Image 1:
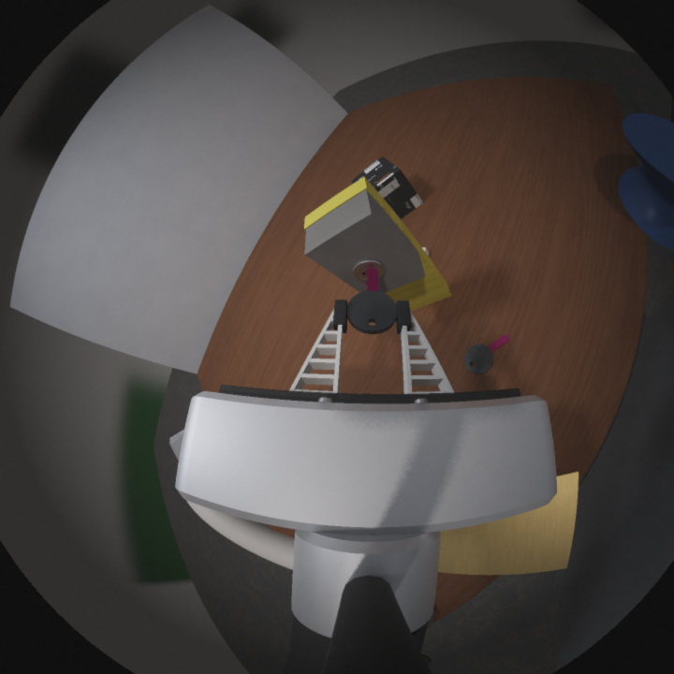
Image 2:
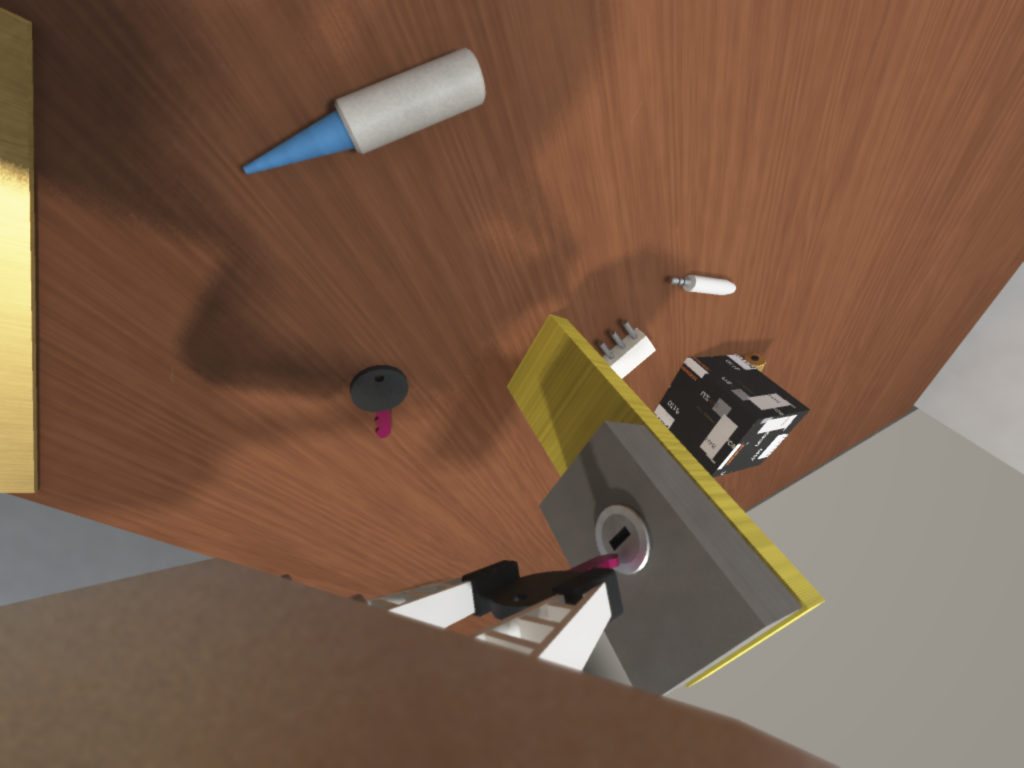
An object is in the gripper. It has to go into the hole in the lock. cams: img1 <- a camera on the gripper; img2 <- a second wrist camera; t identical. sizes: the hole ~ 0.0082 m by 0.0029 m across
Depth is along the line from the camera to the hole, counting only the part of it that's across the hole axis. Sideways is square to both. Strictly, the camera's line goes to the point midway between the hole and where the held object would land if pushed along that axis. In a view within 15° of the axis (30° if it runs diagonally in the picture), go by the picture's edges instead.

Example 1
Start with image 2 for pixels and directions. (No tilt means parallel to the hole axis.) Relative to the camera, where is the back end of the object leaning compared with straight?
Toward the camera
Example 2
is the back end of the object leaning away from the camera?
no
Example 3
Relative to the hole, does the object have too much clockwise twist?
Yes.
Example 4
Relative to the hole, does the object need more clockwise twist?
No.
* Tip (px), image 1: (371, 268)
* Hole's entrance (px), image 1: (368, 271)
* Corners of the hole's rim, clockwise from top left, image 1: (361, 273), (373, 267), (375, 269), (364, 275)
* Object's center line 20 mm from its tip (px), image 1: (371, 294)
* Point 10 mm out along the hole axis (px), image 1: (370, 285)
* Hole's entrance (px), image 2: (619, 538)
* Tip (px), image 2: (615, 557)
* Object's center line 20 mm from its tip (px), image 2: (571, 579)
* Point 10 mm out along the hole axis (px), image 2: (596, 541)
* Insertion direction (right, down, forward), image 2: [0.80, 0.13, 0.58]
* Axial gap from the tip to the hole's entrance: 1 mm
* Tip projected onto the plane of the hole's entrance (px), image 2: (618, 556)
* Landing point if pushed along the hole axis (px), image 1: (370, 266)
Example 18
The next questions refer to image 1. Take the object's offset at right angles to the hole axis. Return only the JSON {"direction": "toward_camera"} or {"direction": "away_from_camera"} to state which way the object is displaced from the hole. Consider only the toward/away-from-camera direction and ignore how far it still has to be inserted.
{"direction": "toward_camera"}
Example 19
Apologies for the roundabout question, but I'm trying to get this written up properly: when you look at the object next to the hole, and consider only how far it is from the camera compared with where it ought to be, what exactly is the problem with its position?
It's too close to the camera
